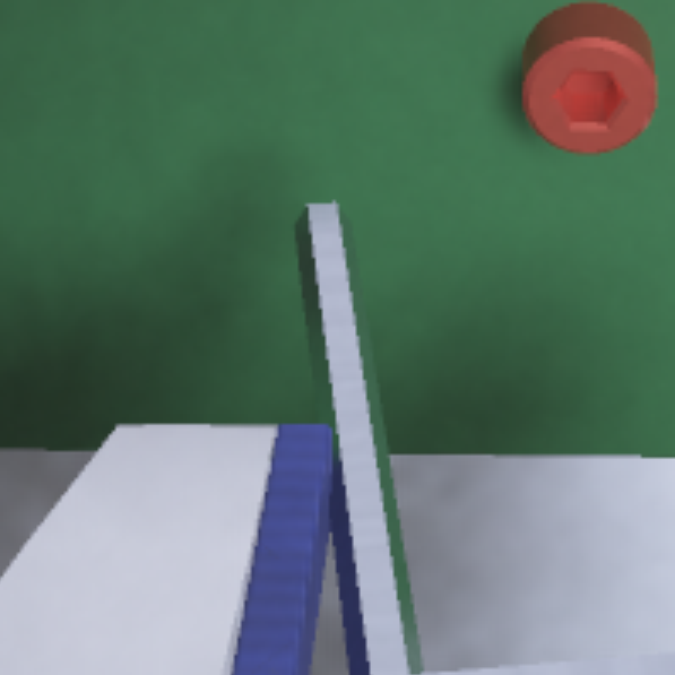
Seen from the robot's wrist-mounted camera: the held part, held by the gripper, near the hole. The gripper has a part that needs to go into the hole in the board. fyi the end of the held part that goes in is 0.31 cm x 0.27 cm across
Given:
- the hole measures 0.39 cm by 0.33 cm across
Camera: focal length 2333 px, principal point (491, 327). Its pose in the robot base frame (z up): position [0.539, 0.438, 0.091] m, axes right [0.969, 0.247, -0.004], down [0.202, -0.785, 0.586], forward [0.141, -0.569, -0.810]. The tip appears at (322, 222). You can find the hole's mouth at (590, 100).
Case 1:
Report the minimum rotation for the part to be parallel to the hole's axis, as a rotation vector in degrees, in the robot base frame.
[3, -7, 0]
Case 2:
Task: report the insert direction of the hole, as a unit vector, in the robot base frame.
[0.00, 0.00, -1.00]
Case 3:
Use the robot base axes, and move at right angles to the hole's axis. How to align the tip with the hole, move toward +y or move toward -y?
+y
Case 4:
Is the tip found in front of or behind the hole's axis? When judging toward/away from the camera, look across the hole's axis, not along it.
behind
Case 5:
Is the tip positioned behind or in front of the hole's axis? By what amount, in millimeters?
1 mm behind
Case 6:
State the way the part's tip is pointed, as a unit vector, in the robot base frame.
[-0.13, -0.06, -0.99]
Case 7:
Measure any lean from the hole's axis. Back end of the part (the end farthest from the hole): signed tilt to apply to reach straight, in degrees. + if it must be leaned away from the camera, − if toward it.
1.6°
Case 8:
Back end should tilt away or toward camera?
away
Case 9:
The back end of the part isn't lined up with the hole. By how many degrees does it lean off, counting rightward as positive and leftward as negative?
+7.9°
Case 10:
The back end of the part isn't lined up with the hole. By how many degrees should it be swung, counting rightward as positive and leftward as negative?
-7.9°
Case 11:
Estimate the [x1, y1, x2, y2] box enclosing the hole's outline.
[558, 74, 621, 125]
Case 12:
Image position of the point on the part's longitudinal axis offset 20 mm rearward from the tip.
(354, 449)
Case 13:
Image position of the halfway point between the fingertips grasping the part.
(516, 466)
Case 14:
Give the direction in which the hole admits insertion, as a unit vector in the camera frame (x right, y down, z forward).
[0.00, -0.59, 0.81]
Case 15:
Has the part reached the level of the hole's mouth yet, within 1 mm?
no
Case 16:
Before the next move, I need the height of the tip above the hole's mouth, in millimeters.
12
